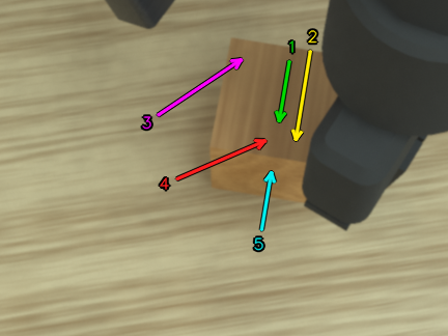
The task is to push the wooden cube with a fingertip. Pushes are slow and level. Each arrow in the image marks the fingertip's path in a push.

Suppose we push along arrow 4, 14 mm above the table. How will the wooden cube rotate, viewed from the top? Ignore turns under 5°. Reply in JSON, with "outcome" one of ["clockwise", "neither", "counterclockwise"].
{"outcome": "counterclockwise"}
